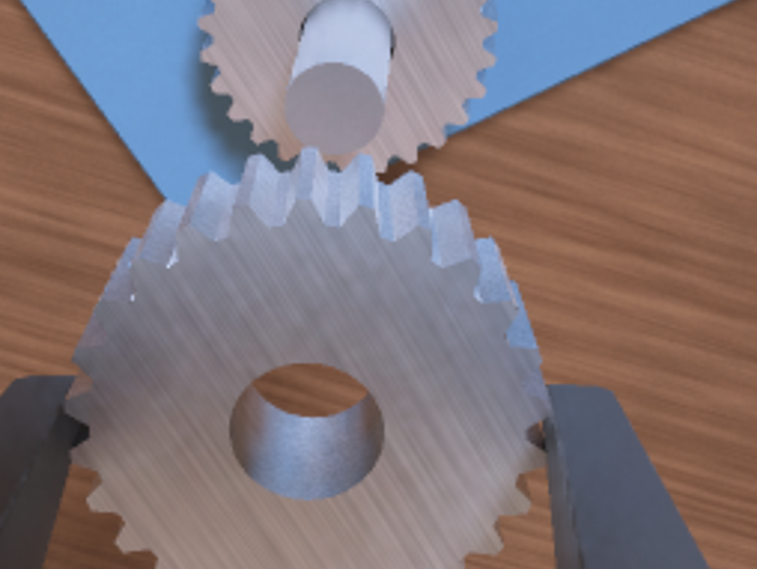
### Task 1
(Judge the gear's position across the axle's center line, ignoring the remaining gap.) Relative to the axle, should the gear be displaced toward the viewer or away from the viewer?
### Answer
Toward the viewer
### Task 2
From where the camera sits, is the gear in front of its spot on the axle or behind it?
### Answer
behind
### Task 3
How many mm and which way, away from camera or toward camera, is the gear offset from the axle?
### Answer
4.8 mm away from the camera.
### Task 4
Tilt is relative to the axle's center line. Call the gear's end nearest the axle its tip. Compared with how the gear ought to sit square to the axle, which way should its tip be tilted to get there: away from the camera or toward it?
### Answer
Toward it
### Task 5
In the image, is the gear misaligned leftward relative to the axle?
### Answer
No
